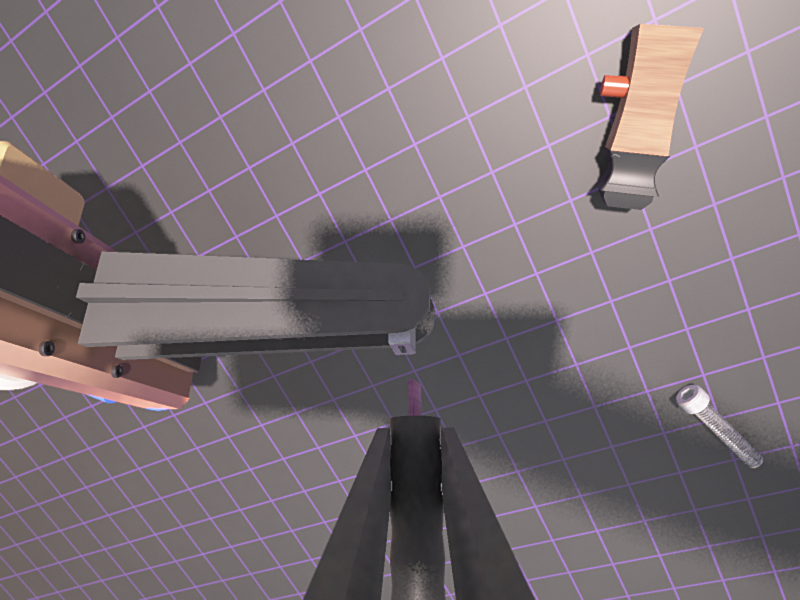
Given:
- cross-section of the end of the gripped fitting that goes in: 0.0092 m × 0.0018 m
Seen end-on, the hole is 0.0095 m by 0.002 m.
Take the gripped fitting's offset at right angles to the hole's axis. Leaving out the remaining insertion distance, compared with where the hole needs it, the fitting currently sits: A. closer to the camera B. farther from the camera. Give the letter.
A
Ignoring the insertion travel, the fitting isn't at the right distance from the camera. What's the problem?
It's too close to the camera.
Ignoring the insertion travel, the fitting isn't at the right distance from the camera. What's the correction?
Move it farther from the camera.
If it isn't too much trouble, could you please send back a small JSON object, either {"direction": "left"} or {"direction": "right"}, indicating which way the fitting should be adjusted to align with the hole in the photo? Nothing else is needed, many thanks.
{"direction": "left"}
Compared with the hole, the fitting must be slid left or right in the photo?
Left
